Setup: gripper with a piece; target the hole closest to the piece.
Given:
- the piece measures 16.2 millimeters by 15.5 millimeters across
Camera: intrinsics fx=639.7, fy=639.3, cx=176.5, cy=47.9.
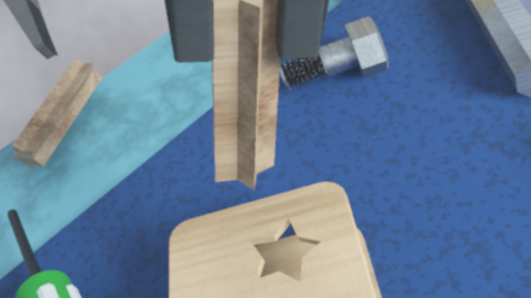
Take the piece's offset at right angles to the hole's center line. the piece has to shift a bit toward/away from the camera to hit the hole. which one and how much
toward, 10.8 mm

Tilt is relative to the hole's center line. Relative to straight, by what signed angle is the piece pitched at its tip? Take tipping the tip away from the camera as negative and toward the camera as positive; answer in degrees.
-6°

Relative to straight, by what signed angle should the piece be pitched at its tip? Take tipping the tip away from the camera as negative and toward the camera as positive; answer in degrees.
+6°

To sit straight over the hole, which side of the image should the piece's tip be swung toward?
Right
